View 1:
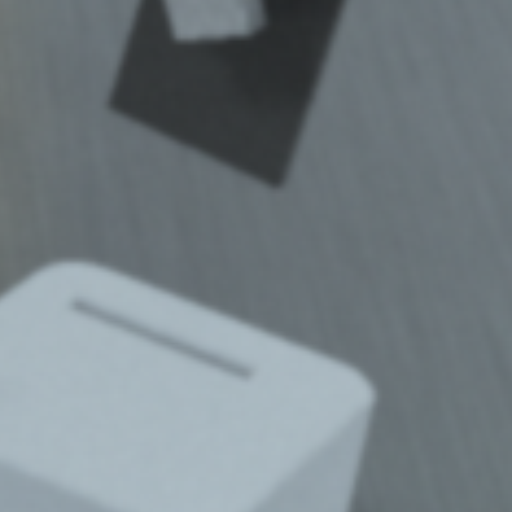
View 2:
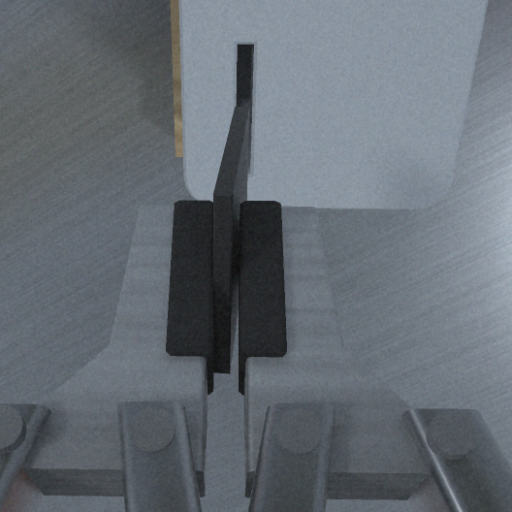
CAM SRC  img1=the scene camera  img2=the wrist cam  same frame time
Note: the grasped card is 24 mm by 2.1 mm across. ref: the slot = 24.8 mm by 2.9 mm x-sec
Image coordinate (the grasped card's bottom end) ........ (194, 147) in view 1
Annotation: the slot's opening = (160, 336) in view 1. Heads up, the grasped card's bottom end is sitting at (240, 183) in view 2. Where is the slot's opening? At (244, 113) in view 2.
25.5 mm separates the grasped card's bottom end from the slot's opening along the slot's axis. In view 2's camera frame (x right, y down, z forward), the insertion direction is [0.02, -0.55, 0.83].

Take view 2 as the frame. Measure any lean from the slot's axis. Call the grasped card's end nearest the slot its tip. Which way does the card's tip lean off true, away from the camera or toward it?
Away
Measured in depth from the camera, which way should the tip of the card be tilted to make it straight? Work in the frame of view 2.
Toward the camera
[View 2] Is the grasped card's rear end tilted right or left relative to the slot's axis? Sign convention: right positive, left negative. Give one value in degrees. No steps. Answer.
-4.2
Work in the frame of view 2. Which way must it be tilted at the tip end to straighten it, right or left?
left
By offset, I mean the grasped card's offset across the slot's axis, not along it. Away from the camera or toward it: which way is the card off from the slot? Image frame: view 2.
away
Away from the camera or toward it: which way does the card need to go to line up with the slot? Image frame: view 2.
toward
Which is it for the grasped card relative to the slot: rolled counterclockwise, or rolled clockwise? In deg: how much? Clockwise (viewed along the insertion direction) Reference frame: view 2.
0.0 deg
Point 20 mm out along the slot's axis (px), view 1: (189, 192)
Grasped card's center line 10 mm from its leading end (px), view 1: (218, 73)
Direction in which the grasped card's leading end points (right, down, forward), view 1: [-0.27, 0.86, 0.44]
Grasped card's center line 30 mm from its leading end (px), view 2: (223, 281)
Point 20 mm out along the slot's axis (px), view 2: (245, 161)
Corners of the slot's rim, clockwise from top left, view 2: (237, 45), (254, 45), (250, 175), (235, 175)
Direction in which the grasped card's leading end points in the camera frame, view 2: [0.09, -0.48, 0.87]
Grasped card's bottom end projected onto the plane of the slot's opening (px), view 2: (239, 118)
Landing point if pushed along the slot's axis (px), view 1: (157, 331)
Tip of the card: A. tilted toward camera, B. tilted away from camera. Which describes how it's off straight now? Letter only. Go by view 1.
A
